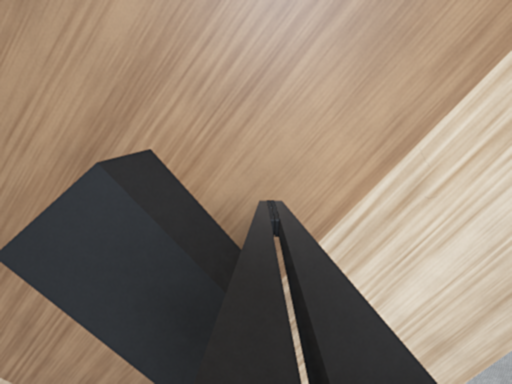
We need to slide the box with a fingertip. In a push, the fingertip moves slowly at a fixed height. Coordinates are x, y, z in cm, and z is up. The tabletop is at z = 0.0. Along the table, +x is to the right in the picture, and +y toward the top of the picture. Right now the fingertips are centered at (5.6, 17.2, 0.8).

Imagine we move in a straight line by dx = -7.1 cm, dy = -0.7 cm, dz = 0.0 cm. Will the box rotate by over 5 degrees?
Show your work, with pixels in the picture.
The push goes from (270, 206) to (152, 218).
In the picture, it goes mostly left.
The center of mass is at (166, 273). Projected to the push's height, it's at (175, 257).
The push's line passes above the center of mass.
Pushing left, above the center of mass, turns it counterclockwise.
Answer: Yes.

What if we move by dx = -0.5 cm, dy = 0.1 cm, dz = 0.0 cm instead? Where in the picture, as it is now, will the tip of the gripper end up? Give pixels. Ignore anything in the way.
(262, 205)

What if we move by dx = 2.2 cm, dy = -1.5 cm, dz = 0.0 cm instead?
(305, 229)

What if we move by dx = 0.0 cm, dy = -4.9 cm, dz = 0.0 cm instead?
(268, 276)

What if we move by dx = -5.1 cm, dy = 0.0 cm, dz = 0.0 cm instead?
(185, 207)

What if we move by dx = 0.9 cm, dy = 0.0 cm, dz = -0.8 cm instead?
(283, 202)
